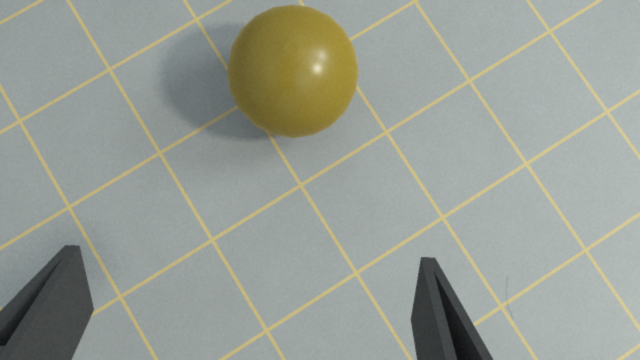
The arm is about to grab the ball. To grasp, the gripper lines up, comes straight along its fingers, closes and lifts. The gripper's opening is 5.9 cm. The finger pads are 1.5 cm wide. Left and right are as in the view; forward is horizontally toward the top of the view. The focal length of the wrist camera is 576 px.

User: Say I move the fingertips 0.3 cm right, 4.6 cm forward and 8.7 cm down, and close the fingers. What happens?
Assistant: A finger catches its edge, and pushes it aside.

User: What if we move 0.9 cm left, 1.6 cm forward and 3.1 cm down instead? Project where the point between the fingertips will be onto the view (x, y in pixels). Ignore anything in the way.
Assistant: [226, 210]

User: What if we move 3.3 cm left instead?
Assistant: [65, 284]

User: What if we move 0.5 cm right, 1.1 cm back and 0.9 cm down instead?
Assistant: [280, 339]

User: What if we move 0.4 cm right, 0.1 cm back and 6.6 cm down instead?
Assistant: [287, 280]

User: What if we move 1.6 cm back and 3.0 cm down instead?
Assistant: [263, 353]

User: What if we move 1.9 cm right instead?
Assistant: [357, 284]

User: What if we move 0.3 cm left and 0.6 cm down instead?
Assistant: [239, 283]

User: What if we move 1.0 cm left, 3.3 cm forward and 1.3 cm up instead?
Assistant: [184, 81]
